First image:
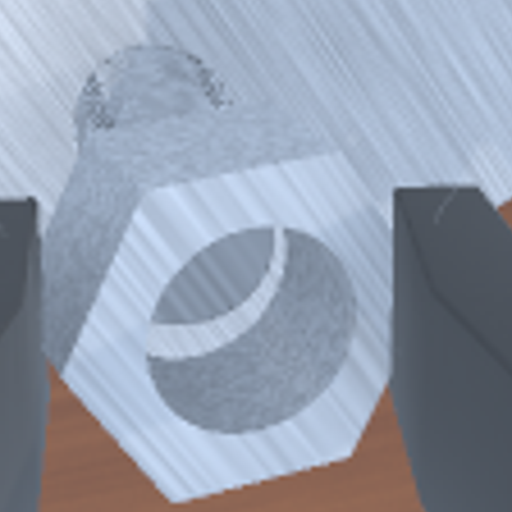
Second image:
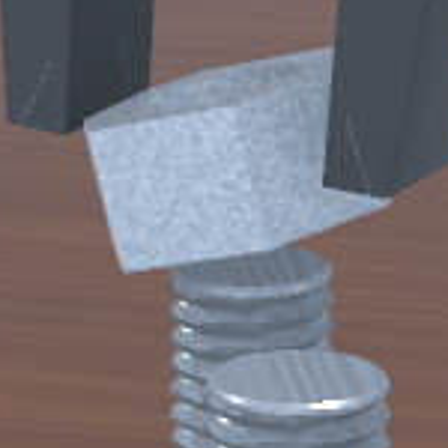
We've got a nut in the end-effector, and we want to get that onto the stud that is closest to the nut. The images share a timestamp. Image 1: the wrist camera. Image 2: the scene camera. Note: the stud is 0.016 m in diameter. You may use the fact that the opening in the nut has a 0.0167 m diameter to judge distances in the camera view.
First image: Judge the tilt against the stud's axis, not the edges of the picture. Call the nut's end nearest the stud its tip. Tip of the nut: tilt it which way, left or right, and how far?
14° to the right
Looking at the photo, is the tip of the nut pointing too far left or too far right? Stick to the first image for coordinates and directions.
It's pointing too far left.
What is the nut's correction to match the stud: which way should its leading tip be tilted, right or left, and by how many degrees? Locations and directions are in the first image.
Right, 14 degrees
